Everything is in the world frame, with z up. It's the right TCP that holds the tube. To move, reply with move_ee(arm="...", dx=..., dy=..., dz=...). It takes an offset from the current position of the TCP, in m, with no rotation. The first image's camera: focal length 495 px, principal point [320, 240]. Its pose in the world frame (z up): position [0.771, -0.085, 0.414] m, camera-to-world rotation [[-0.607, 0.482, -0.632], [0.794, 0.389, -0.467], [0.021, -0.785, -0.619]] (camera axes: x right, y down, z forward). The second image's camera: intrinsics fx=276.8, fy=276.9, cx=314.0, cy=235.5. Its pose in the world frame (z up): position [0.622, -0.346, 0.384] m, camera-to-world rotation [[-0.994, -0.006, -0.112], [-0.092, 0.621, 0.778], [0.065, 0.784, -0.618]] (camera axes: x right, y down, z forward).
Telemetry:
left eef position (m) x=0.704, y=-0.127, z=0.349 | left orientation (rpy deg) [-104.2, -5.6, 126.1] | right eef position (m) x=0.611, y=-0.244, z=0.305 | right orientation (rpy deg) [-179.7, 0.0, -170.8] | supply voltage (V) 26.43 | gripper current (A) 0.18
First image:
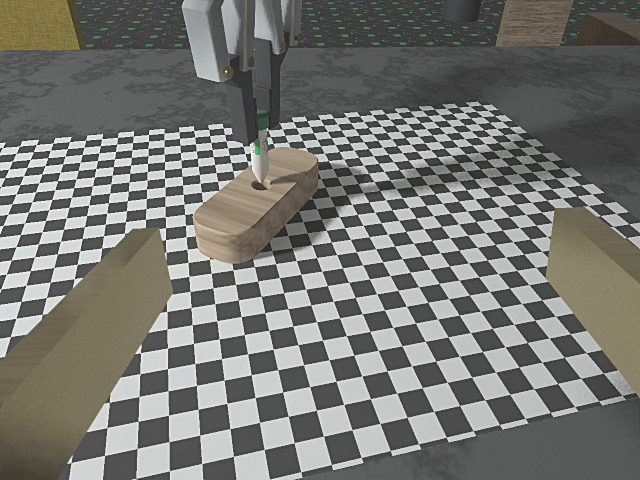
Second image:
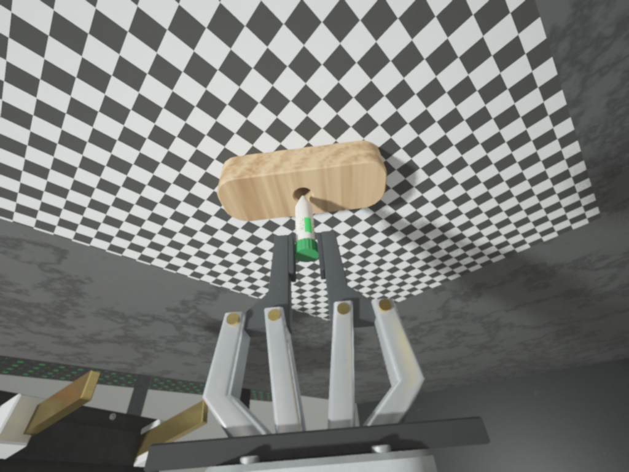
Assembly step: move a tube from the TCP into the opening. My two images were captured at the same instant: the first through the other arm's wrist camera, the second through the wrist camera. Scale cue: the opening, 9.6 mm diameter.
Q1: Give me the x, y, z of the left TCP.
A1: x=0.704, y=-0.127, z=0.349
